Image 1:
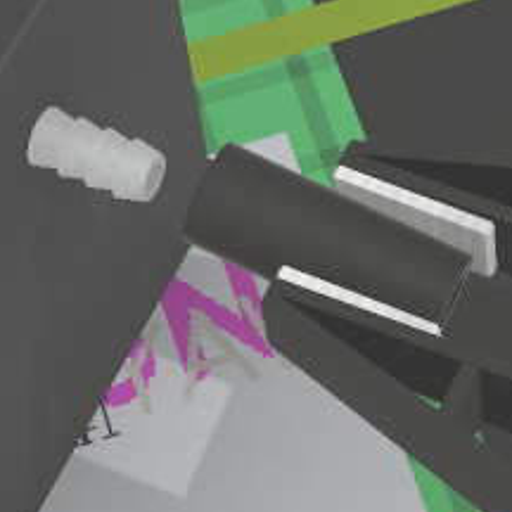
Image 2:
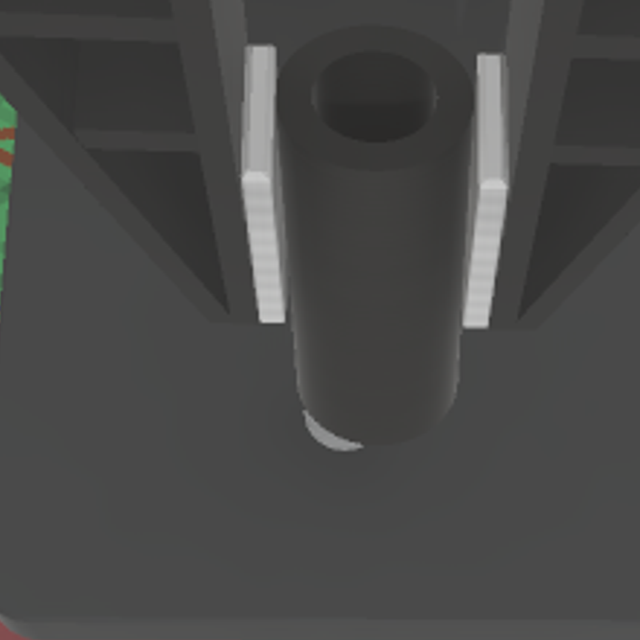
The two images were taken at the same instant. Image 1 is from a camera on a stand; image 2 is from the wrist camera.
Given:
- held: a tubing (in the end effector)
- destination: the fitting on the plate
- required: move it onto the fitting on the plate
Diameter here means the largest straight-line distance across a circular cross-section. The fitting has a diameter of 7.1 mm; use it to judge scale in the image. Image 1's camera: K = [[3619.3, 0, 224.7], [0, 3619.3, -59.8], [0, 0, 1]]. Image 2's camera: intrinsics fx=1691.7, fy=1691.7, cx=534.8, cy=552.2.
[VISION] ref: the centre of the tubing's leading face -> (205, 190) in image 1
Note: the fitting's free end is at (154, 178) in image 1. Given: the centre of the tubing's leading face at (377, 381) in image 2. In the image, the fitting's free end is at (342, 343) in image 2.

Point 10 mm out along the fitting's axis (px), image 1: (234, 209)
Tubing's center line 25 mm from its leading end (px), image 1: (414, 289)
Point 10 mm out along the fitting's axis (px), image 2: (340, 284)
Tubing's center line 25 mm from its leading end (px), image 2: (375, 145)
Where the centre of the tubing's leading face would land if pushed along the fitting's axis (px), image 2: (376, 427)
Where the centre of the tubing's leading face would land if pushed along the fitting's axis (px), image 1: (134, 163)
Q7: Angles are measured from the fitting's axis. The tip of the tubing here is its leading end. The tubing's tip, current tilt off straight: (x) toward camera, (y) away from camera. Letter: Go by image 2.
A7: x
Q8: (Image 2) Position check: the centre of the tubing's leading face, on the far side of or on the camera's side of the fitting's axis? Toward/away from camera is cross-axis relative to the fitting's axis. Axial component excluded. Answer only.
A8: Camera's side
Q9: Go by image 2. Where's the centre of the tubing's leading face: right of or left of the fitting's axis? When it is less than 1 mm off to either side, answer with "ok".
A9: Right
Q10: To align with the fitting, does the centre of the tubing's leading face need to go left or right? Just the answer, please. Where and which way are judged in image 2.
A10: Left
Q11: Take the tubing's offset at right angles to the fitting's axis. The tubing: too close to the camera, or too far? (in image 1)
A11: Too close
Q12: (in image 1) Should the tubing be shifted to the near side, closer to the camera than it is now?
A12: No
